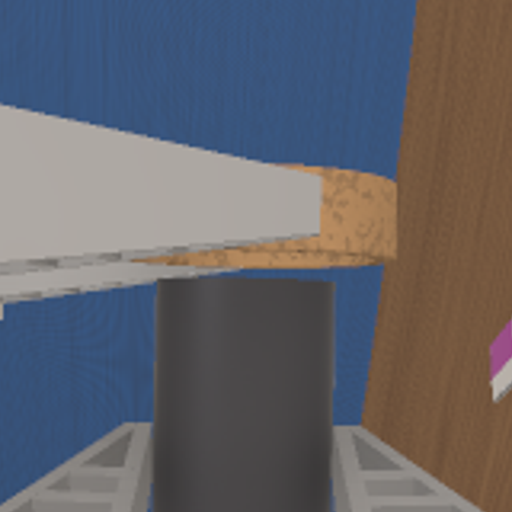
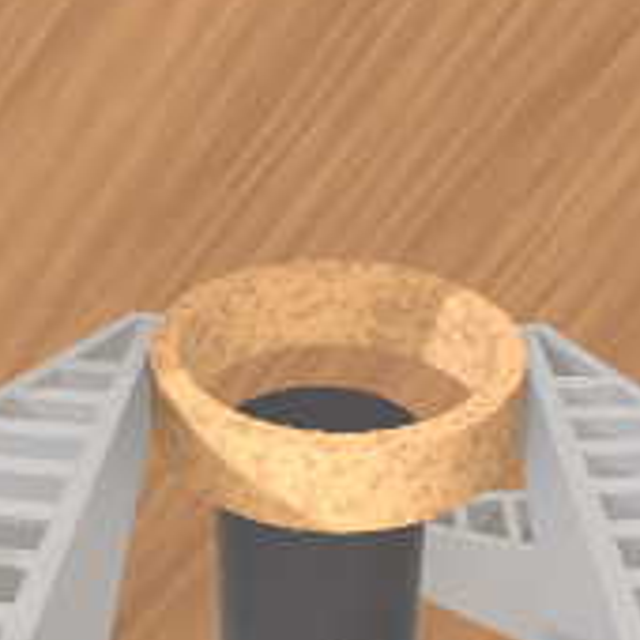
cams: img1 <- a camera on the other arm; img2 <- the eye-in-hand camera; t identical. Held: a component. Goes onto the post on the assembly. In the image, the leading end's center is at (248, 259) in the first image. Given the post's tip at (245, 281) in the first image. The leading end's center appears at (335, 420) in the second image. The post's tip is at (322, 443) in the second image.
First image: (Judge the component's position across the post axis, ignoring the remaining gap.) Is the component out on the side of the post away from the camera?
No
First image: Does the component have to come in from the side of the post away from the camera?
No
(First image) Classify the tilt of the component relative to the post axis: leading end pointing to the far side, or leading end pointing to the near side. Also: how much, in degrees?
0.1 deg to the near side
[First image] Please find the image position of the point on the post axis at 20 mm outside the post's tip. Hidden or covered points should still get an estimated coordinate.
(248, 139)
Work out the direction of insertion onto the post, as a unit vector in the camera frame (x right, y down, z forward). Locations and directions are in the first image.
[-0.02, 0.99, -0.15]
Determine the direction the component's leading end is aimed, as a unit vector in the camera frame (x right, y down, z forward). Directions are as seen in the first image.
[-0.02, 0.99, -0.15]
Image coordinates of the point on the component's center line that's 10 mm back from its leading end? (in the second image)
(337, 344)
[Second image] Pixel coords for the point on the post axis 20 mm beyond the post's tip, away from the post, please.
(325, 288)
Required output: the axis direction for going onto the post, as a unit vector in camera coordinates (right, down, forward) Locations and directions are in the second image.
[-0.03, 0.96, 0.29]
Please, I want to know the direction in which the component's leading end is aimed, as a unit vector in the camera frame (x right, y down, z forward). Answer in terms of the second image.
[-0.03, 0.96, 0.29]
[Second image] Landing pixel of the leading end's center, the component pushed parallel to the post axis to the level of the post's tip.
(334, 442)
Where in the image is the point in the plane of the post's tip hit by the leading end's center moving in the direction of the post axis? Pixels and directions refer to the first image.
(247, 281)
